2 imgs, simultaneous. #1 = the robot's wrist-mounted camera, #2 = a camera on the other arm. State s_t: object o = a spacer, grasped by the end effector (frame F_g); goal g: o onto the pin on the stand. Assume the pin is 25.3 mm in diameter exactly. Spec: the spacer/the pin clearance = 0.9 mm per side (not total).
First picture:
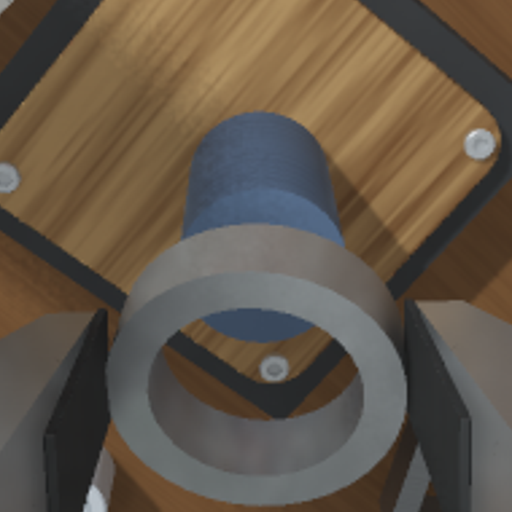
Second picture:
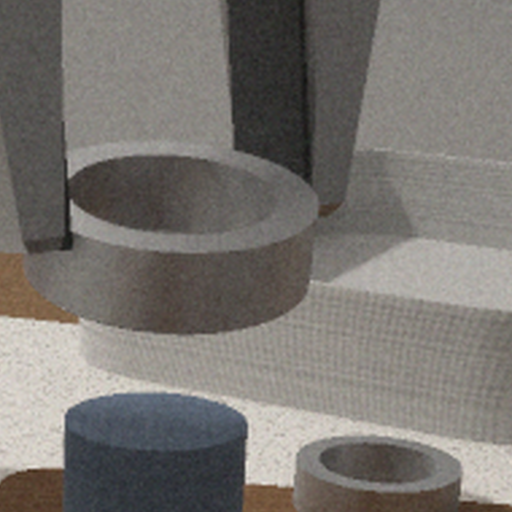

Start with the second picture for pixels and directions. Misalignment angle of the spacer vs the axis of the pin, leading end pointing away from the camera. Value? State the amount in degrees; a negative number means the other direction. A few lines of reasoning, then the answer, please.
If it were straight, the spacer would be seen about 77° from end-on
It's seen about 66° from end-on
Its rear end leans 77 - 66 = 11° nearer to the camera, so its leading end points further from the camera
=> 11
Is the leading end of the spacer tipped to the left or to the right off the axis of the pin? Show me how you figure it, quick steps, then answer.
Leading end at [166, 271]
10 mm back along its center line: [171, 199]
If it were straight, that would be at [169, 195]
The difference has a component of 2.2 px to the right
At about 7.78 px/mm, that's 2.2 / 7.78 = 0.3 mm
Its rear end leans asin(0.3 / 10) = 2° that way, so its leading end points to the left
=> left
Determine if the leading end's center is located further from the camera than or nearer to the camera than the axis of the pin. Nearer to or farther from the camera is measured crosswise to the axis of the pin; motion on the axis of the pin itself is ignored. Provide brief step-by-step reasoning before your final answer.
The second picture: leading end at [166, 271], pin at [156, 419]
The first picture: leading end at [262, 342], pin at [263, 267]
Let g be the gap along the axis, d the offset away from the second picture's camera, and s the offset to the right in the second picture
s ≈ 0.6 mm
In the second picture it looks 19.5 mm out along the axis: 0.95 g + 0.32 d = 19.5
In the first picture it looks 10.0 mm out along the axis: 0.41 g - 0.71 d + 0.57 s = 10.0
Solving: g = 21.0 mm, d = -1.5 mm
=> nearer
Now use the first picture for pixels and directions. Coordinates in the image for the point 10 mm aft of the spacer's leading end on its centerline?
[256, 391]
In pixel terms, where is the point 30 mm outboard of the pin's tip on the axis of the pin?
[266, 365]
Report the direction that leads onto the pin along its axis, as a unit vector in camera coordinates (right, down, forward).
[-0.07, -0.35, 0.94]
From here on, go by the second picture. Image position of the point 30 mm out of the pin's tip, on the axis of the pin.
[164, 201]
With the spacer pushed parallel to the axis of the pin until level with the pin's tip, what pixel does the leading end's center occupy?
[160, 423]
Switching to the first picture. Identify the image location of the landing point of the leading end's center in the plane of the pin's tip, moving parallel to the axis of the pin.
[260, 277]
